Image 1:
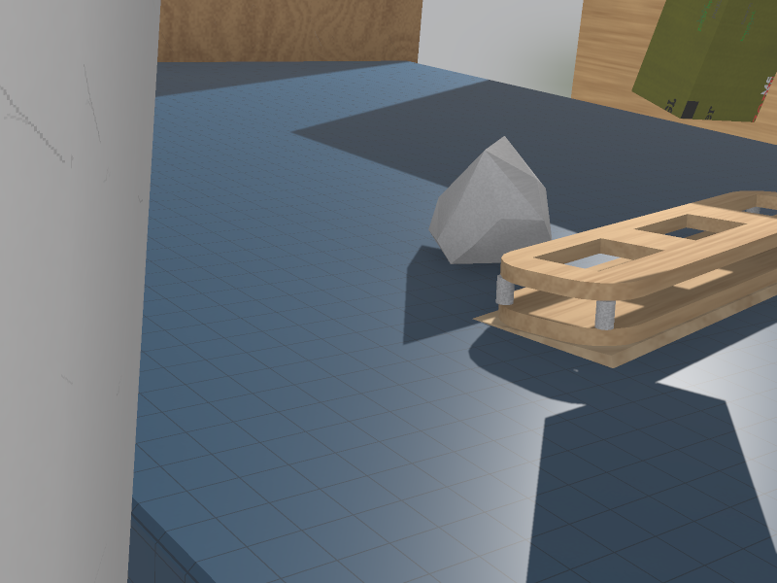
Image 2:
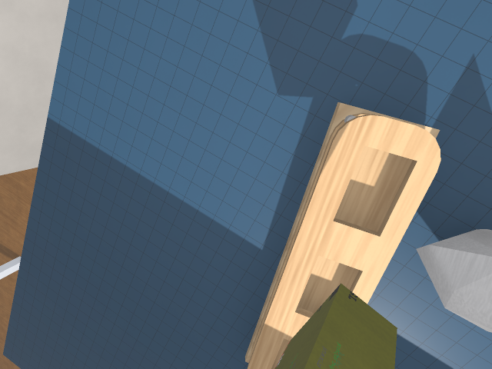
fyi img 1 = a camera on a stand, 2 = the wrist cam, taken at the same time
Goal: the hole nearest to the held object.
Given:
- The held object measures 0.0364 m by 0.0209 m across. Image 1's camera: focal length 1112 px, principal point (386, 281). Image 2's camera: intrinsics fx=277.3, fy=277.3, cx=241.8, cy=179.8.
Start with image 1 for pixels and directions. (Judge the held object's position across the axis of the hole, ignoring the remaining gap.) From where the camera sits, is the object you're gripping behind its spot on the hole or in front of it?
In front
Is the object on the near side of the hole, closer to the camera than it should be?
Yes
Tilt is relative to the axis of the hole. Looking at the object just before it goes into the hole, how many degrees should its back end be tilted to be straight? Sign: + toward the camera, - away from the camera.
-7°
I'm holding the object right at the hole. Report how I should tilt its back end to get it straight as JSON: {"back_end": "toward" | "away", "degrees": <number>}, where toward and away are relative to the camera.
{"back_end": "away", "degrees": 7}
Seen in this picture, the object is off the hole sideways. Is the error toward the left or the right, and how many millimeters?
Toward the left, 2.9 mm
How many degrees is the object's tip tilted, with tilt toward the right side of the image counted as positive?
-16°
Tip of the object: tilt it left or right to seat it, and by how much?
Right by 16°
